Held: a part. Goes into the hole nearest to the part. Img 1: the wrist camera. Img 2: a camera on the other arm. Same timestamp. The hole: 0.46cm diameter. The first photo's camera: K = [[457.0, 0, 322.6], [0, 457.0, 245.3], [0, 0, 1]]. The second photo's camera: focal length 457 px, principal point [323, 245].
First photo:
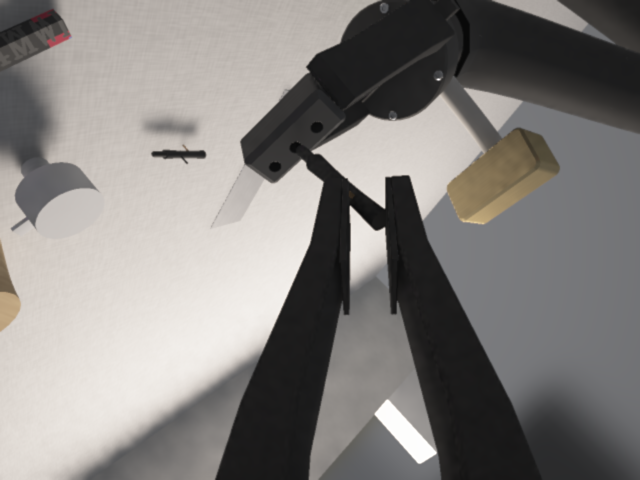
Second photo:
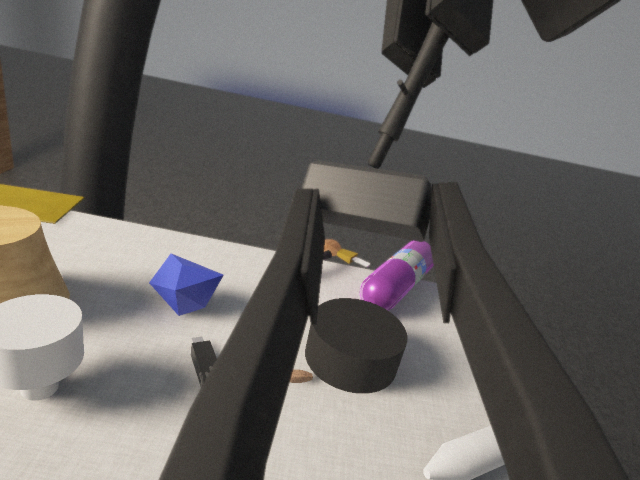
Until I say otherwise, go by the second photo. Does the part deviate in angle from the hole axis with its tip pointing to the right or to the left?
left

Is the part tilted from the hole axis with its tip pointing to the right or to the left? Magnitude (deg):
left, 11°

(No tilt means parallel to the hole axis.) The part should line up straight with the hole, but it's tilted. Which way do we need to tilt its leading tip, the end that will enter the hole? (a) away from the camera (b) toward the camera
b

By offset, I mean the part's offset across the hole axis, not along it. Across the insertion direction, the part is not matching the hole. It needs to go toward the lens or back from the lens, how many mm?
Back from the lens, 1.0 mm.

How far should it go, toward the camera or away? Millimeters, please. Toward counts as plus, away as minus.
-1.0 mm

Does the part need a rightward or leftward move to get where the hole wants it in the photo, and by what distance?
Leftward, 0.8 mm

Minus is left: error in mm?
0.8 mm
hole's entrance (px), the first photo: [295, 147]
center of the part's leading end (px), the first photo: [300, 149]
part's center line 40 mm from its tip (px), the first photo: [364, 206]
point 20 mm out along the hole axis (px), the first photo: [307, 179]
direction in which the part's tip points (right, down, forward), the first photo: [-0.52, -0.56, 0.64]
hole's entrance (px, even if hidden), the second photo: [368, 173]
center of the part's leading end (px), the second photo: [372, 166]
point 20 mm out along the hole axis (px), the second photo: [384, 115]
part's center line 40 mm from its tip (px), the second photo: [432, 46]
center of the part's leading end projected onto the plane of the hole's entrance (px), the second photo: [371, 172]
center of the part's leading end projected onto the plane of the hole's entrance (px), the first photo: [299, 146]

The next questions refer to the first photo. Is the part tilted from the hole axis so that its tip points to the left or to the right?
left

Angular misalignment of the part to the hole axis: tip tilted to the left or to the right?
left
